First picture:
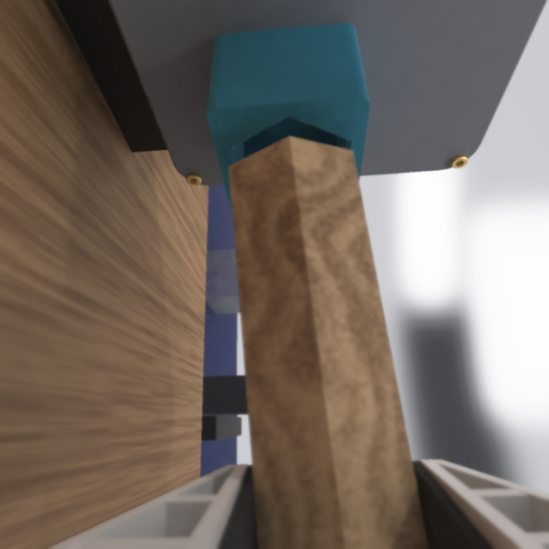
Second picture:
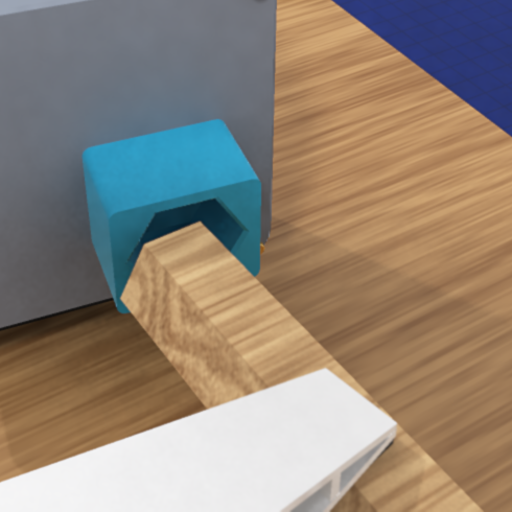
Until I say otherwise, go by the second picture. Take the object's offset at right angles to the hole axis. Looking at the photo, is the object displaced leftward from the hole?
Yes

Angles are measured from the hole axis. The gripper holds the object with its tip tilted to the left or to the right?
The tip is tilted to the left.

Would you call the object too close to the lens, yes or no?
Yes
